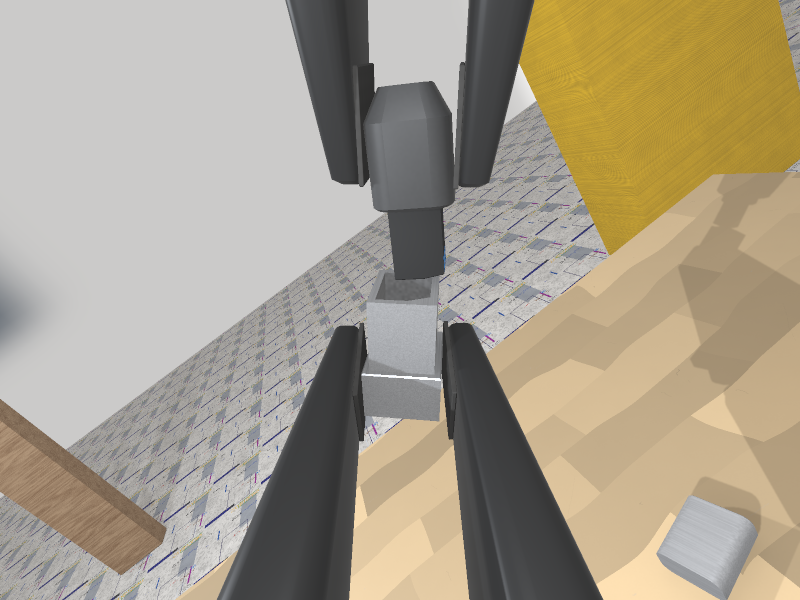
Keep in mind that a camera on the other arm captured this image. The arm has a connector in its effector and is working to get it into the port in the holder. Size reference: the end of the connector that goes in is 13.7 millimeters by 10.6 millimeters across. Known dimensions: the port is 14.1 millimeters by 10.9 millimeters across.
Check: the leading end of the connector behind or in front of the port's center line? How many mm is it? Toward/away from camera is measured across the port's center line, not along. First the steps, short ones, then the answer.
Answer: Tip at (422, 268), port at (405, 286)
Gap along the axis ≈ 1.1 mm
Pushed straight in, it lands at (421, 272)
Its miss has a component of 13.9 px away from the viewer
Scale that way ≈ 1.79 px/mm
Offset = 13.9 / 1.79 = 7.8 mm
Answer: Behind, 7.8 mm
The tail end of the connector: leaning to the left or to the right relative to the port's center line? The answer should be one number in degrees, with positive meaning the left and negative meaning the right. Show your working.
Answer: Tip at (422, 268)
30 mm back along its center line: (410, 127)
If it were straight, that would be at (425, 127)
The difference has a component of 15.0 px to the left
At about 5.03 px/mm, that's 15.0 / 5.03 = 3.0 mm
Its tail end leans asin(3.0 / 30) = 6° that way, so its tip points to the right
Answer: 6
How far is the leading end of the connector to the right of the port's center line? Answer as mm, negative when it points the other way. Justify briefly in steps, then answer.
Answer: Tip at (422, 268), port at (405, 286)
Gap along the axis ≈ 1.1 mm
Pushed straight in, it lands at (421, 272)
Its miss has a component of 16.0 px to the right
Scale that way ≈ 4.52 px/mm
Offset = 16.0 / 4.52 = 3.5 mm
Answer: 3.5
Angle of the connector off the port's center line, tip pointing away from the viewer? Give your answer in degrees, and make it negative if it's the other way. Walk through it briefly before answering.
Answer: If it were straight, the connector would be seen about 68° from end-on
It's seen about 70° from end-on
Its tail end leans 70 - 68 = 2° away from the viewer, so its tip points toward the viewer
Answer: -2
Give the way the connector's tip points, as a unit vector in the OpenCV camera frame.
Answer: [0.10, 0.91, 0.41]
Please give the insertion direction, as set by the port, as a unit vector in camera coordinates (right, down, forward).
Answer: [0.00, 0.90, 0.44]
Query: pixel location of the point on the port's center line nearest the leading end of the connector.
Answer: (405, 281)
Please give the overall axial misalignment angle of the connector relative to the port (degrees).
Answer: 6°
